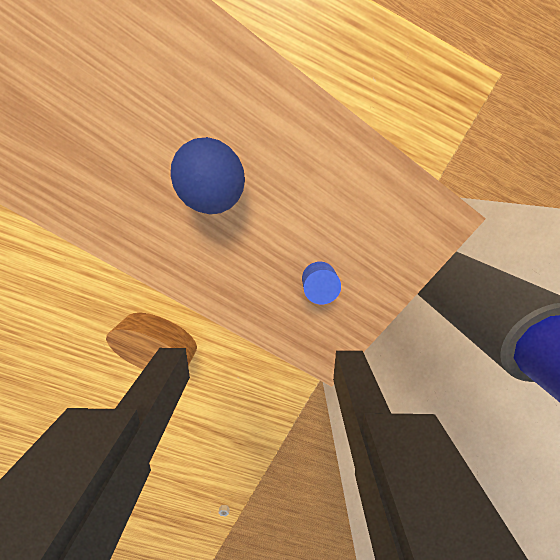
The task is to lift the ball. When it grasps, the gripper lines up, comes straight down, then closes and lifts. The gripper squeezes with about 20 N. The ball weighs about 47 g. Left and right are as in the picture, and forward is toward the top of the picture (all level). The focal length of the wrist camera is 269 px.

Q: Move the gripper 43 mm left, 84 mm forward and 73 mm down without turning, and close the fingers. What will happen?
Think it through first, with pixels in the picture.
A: Open fingertips: (143, 178) and (254, 178)
Their height above the table: 58 mm
Way in: clear.
Between the pads: nothing. They close 5 mm short of it.
Answer: The fingers miss it, and close on air.
